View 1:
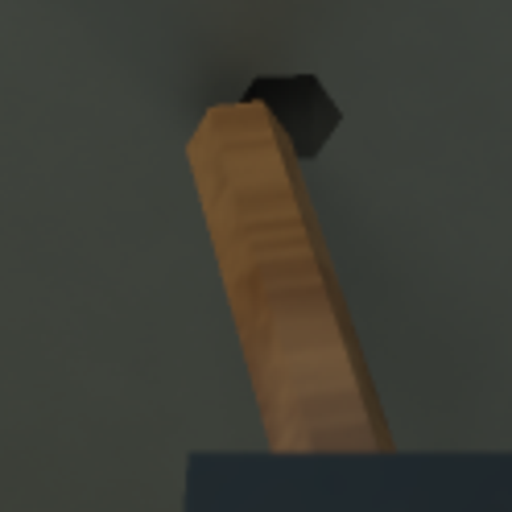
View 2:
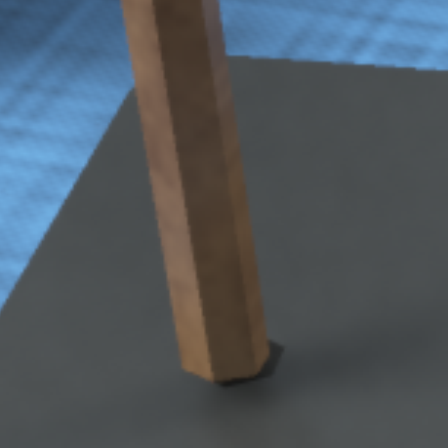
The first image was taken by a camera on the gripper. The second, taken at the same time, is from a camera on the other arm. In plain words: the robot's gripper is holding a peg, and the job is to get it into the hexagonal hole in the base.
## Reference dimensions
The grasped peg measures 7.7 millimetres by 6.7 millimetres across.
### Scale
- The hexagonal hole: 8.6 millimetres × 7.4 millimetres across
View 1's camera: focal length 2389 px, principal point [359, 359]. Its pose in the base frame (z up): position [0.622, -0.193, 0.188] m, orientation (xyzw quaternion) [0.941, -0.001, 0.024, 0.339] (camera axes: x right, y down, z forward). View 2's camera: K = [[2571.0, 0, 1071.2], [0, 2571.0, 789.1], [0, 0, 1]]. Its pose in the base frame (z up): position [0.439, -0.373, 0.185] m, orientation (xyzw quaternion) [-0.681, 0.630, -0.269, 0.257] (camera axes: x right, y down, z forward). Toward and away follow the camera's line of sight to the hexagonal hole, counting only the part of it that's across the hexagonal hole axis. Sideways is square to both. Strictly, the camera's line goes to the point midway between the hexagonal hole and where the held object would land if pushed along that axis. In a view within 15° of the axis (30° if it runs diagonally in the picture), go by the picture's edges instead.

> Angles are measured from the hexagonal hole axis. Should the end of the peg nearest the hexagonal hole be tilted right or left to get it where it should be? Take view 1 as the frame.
right
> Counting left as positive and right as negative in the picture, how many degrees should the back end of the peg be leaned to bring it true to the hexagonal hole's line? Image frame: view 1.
10°
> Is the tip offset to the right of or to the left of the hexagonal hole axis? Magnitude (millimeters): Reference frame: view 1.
Left, 4 mm
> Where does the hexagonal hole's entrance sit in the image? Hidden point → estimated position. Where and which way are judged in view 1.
[286, 117]
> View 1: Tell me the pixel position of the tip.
[236, 139]
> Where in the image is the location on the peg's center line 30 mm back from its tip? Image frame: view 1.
[318, 400]
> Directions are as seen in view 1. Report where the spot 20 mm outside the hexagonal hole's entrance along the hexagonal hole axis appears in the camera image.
[292, 282]
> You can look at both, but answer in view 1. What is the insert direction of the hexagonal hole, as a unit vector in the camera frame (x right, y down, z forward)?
[-0.05, -0.64, 0.77]
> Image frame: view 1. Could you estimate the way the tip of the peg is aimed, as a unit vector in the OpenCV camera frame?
[-0.21, -0.63, 0.75]
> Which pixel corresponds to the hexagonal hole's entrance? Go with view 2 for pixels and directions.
[238, 358]
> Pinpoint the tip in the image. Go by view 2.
[226, 364]
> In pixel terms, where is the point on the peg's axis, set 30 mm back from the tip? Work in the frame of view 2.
[176, 38]
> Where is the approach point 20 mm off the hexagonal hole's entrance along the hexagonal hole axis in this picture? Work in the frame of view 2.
[193, 169]
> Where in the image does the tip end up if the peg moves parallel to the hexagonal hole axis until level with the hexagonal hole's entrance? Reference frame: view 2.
[231, 383]
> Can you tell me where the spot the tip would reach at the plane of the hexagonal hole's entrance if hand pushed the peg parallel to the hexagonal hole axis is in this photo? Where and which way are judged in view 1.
[236, 123]
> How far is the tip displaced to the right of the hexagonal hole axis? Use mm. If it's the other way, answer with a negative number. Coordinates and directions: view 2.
-1
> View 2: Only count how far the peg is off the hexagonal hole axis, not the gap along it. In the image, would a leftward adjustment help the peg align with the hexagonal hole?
No
